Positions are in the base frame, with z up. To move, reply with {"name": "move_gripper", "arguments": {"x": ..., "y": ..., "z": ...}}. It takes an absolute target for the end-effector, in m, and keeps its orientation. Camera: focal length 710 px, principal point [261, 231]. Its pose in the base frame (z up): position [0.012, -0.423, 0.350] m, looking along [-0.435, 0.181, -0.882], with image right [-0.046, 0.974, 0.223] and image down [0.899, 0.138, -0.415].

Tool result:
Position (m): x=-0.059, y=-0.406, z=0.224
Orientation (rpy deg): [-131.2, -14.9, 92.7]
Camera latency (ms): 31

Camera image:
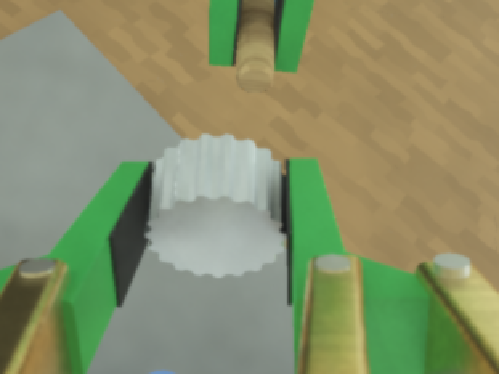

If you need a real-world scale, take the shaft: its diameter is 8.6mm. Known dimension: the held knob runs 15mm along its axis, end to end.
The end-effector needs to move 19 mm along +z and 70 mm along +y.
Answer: {"name": "move_gripper", "arguments": {"x": -0.059, "y": -0.336, "z": 0.243}}
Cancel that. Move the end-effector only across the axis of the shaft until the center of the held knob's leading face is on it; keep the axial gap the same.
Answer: {"name": "move_gripper", "arguments": {"x": -0.060, "y": -0.400, "z": 0.227}}
